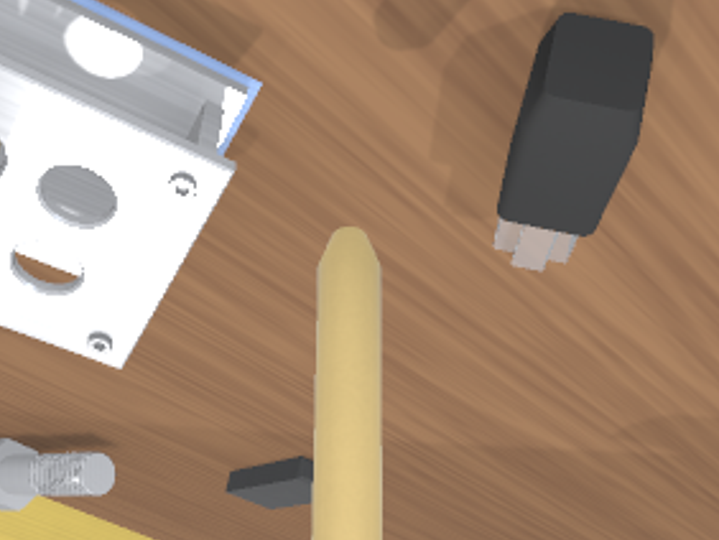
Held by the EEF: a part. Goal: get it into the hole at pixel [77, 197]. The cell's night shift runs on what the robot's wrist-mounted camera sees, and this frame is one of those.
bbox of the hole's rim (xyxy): [39, 167, 114, 226]
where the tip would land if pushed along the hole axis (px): (352, 194)
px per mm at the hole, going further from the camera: 5.4

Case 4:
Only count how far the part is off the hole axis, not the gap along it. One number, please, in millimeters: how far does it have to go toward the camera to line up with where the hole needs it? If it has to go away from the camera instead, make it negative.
-10.9 mm

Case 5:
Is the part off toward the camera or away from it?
toward
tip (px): (349, 237)
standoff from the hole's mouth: 8.8 mm

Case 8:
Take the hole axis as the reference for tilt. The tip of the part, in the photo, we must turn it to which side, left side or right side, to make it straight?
right

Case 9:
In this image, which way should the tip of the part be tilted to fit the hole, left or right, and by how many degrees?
Right, 4.2 degrees
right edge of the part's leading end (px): (366, 240)
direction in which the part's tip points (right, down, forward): [0.02, -0.91, 0.41]

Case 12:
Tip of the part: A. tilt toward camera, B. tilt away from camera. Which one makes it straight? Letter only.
B

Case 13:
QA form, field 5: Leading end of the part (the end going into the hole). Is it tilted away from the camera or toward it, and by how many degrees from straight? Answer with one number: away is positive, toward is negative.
-8.8°
